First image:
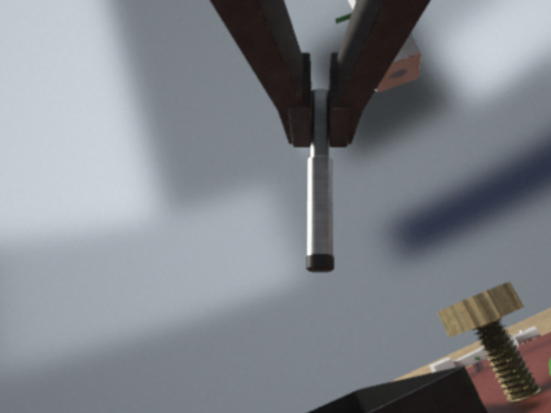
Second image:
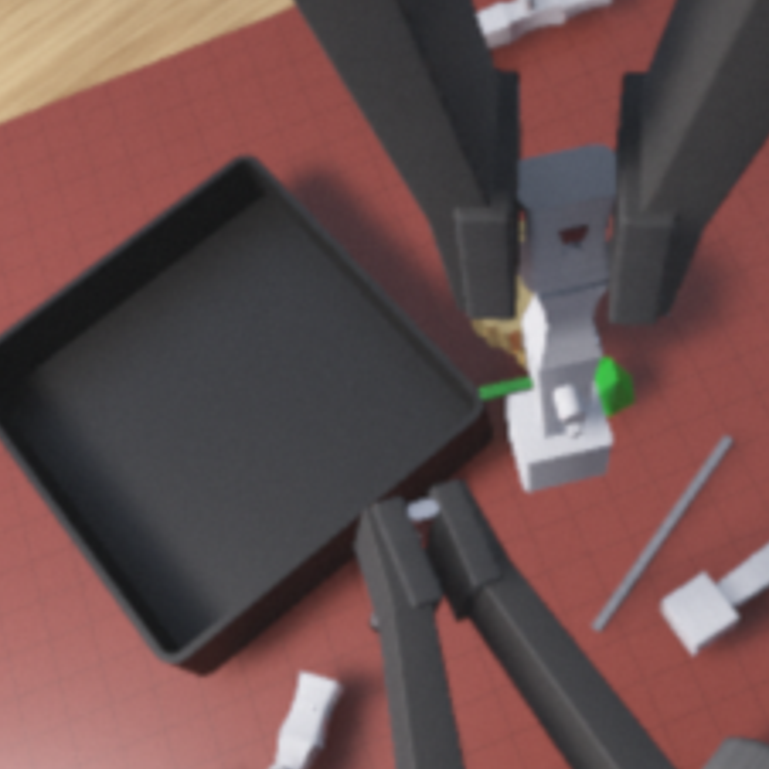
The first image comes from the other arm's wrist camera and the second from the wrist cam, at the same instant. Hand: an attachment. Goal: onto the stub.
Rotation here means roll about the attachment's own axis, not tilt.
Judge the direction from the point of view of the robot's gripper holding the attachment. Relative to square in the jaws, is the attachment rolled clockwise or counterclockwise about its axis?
Counterclockwise

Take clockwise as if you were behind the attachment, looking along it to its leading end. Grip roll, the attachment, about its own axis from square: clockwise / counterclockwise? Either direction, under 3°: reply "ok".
Counterclockwise
